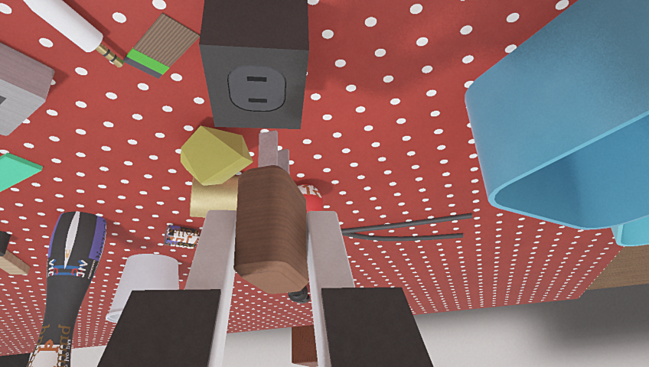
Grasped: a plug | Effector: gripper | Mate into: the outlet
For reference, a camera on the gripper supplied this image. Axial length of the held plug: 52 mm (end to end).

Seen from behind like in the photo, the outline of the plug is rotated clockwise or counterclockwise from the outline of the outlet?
counterclockwise
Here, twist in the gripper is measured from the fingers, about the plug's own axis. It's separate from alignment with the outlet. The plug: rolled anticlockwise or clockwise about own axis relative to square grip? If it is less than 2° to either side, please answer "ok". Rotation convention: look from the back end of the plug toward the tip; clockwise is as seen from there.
Anticlockwise
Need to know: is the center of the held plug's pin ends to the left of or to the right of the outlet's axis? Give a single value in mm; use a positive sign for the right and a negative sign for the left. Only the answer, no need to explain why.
7
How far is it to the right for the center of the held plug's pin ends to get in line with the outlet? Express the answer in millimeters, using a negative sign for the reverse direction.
-7
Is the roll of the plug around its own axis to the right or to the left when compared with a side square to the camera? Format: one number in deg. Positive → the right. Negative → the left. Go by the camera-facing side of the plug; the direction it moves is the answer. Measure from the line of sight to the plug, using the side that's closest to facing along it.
-20
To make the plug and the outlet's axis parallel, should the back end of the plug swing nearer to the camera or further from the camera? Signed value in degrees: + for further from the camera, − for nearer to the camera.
0
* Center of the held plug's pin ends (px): [274, 141]
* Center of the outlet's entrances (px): [257, 90]
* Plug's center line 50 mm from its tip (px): [273, 278]
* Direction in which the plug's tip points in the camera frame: [-0.04, -0.89, 0.46]
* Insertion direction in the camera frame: [-0.04, -0.89, 0.46]
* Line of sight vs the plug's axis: 57°
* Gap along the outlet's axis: 24 mm
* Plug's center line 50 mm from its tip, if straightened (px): [272, 278]
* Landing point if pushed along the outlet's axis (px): [275, 89]
